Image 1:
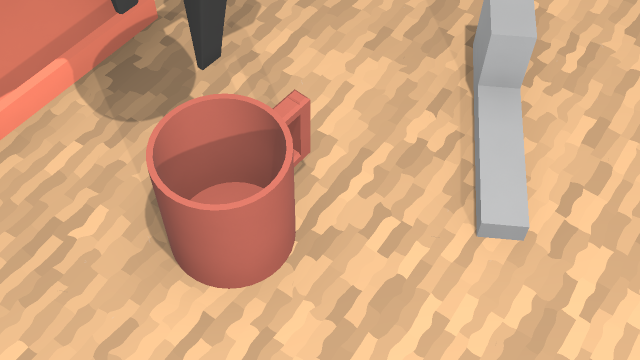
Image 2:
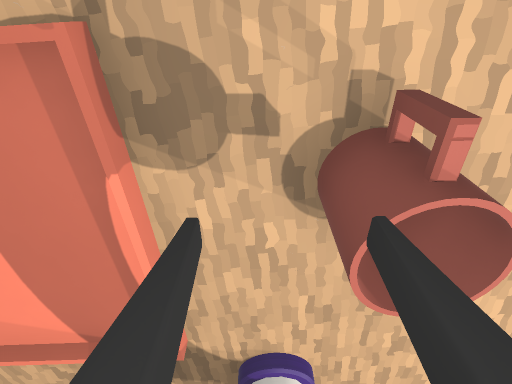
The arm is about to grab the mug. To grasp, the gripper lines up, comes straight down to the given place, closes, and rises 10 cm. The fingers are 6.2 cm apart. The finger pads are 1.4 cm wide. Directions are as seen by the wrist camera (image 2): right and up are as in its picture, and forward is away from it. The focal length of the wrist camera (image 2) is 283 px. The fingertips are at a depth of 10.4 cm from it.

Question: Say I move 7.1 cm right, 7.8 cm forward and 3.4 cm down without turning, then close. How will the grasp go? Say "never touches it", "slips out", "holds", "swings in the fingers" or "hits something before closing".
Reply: slips out

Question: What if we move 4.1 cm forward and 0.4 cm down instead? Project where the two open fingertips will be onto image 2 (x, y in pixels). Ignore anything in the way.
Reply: [216, 227] and [337, 226]

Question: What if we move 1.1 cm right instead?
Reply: [229, 231] and [398, 229]

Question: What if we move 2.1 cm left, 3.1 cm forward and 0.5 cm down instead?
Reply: [169, 232] and [299, 231]

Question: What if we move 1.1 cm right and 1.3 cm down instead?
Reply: [231, 265] and [399, 264]

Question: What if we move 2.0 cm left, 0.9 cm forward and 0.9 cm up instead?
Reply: [155, 204] and [310, 203]

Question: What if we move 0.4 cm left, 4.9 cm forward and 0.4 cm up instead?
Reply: [211, 211] and [325, 210]

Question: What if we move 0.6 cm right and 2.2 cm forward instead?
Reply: [224, 224] and [363, 223]

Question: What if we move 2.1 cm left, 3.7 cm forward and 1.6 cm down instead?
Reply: [172, 253] and [297, 253]
